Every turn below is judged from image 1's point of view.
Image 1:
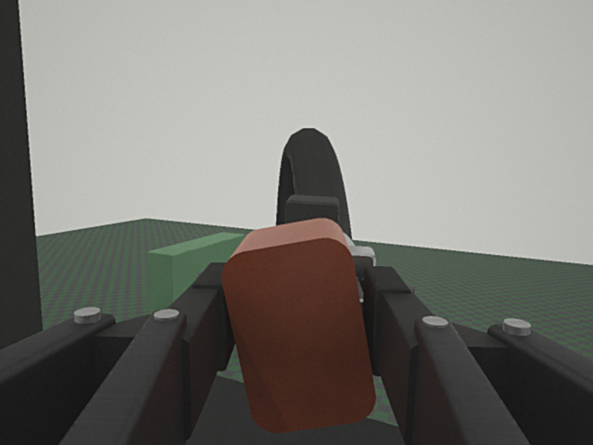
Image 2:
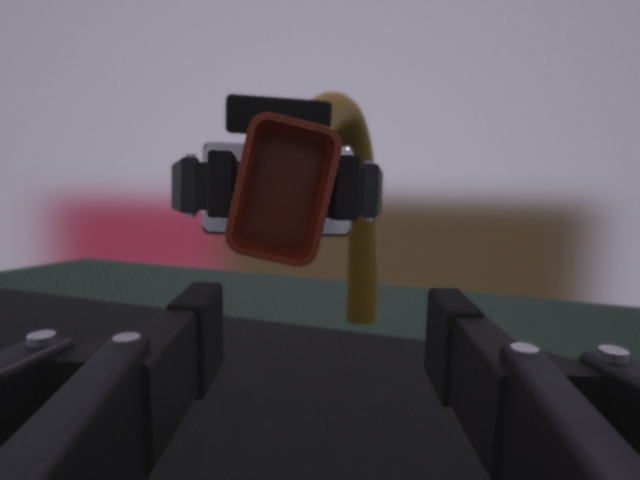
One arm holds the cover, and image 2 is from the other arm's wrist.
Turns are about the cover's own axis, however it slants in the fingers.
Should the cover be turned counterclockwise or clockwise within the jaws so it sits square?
clockwise
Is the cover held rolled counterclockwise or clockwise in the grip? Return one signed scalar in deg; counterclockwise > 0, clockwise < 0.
12
